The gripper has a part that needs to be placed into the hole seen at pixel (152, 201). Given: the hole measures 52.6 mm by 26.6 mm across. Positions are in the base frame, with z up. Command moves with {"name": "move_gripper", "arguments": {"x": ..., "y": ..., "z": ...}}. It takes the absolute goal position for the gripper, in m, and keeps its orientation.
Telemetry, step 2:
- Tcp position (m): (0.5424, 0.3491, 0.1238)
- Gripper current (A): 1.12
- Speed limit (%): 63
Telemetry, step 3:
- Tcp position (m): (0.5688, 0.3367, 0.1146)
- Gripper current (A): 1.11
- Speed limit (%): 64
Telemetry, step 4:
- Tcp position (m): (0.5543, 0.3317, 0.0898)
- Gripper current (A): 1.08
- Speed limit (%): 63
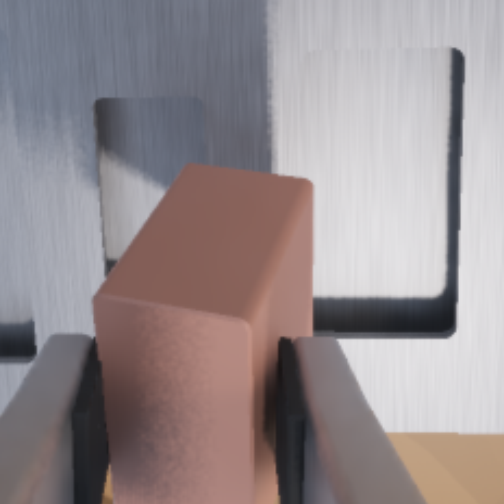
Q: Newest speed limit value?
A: 63%
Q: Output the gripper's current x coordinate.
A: 0.5543 m
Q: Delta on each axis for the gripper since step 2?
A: (0.0119, -0.0174, -0.0340)
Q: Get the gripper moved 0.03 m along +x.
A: {"name": "move_gripper", "arguments": {"x": 0.5843, "y": 0.3317, "z": 0.0898}}
